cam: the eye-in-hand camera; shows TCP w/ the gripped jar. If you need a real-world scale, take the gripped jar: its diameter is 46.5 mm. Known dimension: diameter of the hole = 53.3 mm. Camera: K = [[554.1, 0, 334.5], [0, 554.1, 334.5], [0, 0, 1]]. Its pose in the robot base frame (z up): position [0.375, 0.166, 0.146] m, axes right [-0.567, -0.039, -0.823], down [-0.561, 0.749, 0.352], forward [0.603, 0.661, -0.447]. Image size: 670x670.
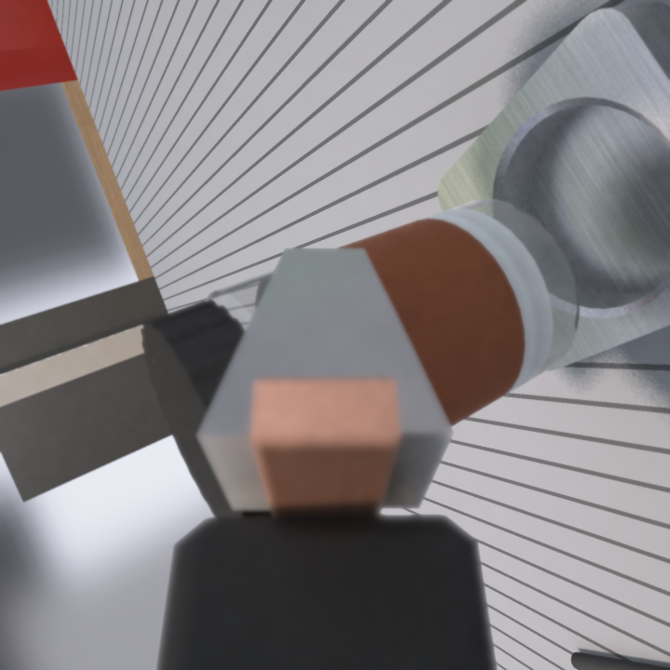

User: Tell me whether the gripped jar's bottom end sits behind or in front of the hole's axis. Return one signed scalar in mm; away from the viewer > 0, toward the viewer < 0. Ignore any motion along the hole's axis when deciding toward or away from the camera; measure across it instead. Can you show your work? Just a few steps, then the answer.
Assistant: Leading end at (502,287), hole at (577,215)
Gap along the axis ≈ 24.7 mm
Pushed straight in, it lands at (564,259)
Its miss has a component of 29.4 px away from the viewer
Scale that way ≈ 3.19 px/mm
Offset = 29.4 / 3.19 = 9.2 mm
Final answer: +9.2
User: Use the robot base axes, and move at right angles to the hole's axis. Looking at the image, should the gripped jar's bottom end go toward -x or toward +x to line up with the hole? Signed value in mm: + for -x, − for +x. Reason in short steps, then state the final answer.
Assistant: Move toward the bottom of the picture ≈ -9.7 mm, along [-0.75, 0.67, 0.00]
Move away from the viewer ≈ -9.2 mm, along [0.67, 0.75, 0.00]
x: -9.7 × -0.75 + -9.2 × 0.67 = 1.1 mm
Final answer: -1.1
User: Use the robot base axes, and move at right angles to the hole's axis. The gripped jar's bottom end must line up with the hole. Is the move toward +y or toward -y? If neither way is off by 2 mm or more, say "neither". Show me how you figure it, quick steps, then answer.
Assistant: Move toward the bottom of the picture ≈ -9.7 mm, along [-0.75, 0.67, 0.00]
Move away from the viewer ≈ -9.2 mm, along [0.67, 0.75, 0.00]
y: -9.7 × 0.67 + -9.2 × 0.75 = -13.4 mm
Final answer: -y
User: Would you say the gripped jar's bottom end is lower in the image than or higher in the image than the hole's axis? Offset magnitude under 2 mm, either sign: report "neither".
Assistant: Lower
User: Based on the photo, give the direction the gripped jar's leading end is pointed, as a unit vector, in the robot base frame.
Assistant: [0.00, 0.00, -1.00]
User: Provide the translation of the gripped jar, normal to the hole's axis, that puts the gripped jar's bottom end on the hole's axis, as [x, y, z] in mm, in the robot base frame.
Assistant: [1.1, -13.3, 0.0]
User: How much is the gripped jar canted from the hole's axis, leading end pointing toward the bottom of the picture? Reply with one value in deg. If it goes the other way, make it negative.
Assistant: 0
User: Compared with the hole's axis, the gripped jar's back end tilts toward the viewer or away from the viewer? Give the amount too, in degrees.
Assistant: 0°
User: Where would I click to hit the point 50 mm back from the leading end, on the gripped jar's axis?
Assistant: (344,361)
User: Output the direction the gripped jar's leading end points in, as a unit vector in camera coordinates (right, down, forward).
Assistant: [0.82, -0.35, 0.45]
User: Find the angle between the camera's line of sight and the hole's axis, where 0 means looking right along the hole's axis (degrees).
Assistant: 38°
